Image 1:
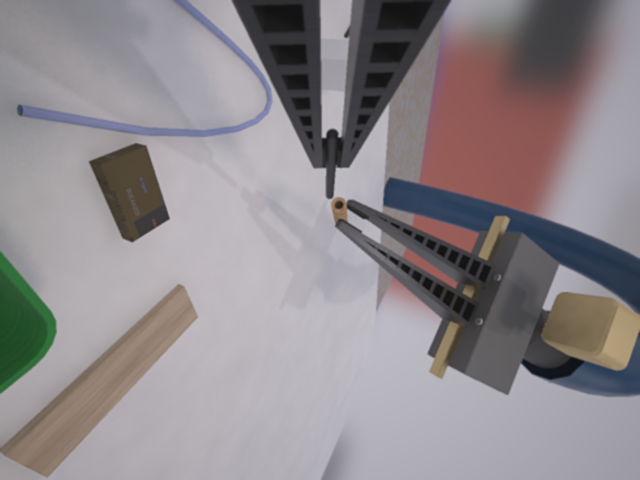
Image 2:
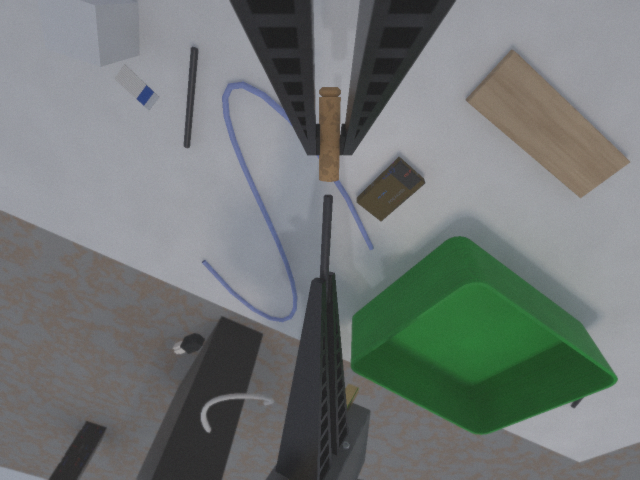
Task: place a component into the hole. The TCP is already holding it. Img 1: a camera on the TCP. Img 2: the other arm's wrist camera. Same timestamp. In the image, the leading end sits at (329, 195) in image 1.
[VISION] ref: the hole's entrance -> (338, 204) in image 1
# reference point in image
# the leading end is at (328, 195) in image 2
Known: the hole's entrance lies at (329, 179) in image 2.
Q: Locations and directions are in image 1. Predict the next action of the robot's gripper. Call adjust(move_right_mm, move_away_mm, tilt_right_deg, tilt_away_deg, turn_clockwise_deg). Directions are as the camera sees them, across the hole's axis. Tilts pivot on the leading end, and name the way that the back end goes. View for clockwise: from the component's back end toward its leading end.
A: adjust(4.0, -3.1, -5, 1, 0)
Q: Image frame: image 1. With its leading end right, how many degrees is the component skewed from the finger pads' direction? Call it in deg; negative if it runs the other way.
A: 0
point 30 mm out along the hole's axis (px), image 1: (335, 185)
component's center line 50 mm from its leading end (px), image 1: (331, 153)
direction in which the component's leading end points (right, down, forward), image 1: [0.01, 0.21, 0.98]
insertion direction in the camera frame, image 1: [0.10, 0.20, 0.97]
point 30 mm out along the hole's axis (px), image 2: (328, 241)
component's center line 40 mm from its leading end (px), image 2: (324, 273)
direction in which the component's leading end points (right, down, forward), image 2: [0.04, -0.94, -0.33]
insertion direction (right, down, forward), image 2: [0.00, -0.92, -0.40]
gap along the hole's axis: 8 mm
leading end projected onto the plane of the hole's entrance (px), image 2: (328, 176)
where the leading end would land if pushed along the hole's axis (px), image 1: (330, 200)
